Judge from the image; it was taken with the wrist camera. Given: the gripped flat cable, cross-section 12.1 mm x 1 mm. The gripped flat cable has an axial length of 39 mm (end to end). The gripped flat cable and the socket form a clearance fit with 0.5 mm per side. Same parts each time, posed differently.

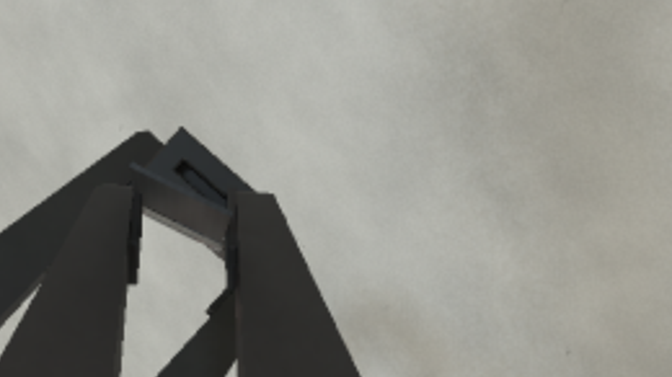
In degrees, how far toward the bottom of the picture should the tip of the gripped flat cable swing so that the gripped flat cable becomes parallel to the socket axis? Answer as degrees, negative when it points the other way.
-1
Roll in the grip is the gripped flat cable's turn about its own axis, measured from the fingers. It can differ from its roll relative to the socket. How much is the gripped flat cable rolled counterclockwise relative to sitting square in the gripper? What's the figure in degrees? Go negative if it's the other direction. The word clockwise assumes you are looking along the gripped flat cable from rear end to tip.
-24
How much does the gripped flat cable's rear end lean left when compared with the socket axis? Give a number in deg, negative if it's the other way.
0
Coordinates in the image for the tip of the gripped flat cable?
(180, 229)

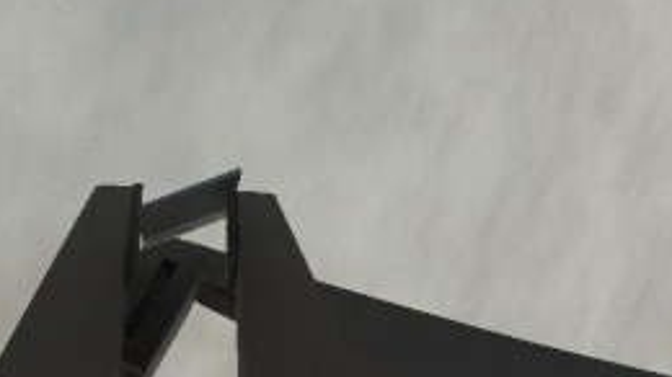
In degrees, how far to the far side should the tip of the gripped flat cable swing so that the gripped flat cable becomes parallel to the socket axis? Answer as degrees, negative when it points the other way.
-19
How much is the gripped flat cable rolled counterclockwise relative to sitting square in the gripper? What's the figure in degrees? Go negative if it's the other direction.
24
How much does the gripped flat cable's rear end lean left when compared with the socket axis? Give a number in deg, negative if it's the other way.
2
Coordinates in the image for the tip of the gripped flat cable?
(186, 229)

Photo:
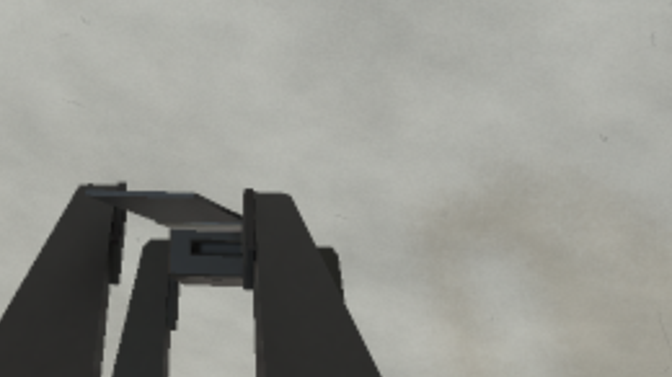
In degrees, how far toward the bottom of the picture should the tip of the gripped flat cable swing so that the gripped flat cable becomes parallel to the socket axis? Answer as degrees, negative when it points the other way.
1
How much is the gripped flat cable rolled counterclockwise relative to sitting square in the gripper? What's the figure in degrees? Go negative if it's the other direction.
0
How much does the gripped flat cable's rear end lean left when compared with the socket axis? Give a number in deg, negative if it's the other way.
8
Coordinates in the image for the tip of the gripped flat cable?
(218, 227)
